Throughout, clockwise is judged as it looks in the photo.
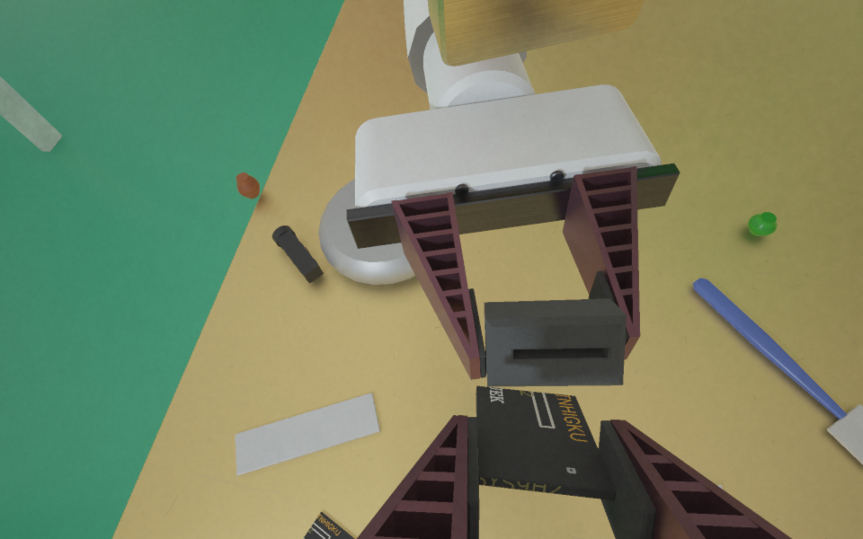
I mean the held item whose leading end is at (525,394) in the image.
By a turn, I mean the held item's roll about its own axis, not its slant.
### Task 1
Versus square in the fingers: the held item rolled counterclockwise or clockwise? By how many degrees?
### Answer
Clockwise, 5 degrees
